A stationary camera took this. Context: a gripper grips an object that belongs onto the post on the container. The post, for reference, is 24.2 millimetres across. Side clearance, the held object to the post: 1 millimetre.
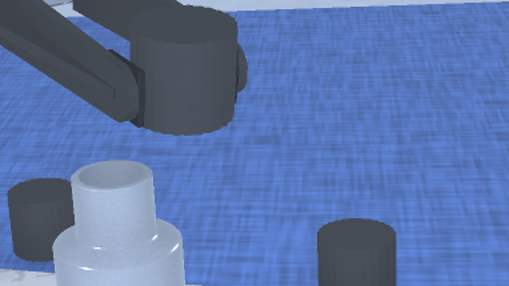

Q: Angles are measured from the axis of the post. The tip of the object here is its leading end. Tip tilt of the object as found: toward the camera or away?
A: As found, the tip is tilted 7° away from the camera.
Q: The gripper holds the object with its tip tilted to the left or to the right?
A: The tip is tilted to the left.
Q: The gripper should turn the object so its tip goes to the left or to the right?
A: So the tip goes to the right.
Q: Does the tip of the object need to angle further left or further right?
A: Further right
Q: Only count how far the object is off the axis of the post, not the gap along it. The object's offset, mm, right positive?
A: 22.2 mm
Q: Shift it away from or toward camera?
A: Toward
